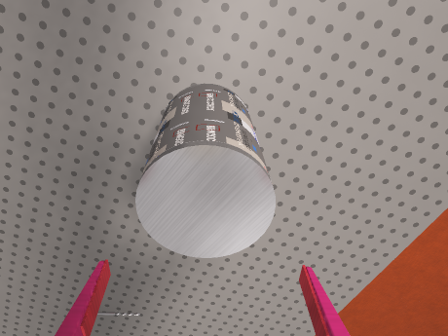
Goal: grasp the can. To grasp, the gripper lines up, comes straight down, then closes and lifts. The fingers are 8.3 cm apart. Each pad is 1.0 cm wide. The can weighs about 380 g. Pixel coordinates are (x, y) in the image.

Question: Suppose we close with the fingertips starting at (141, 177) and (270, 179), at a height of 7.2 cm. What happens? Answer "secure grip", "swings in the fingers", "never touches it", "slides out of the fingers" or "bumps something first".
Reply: secure grip
